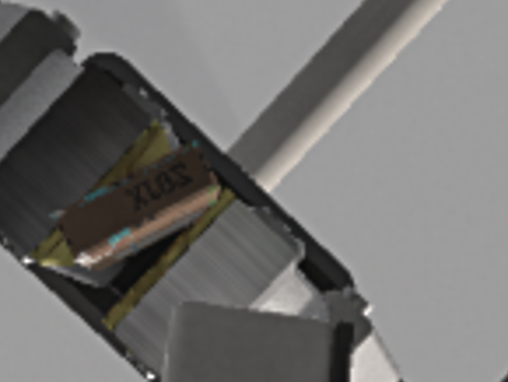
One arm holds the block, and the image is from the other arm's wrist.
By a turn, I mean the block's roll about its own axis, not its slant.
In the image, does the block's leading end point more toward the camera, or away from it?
Toward
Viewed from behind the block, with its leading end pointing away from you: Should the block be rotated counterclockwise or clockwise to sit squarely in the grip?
Clockwise
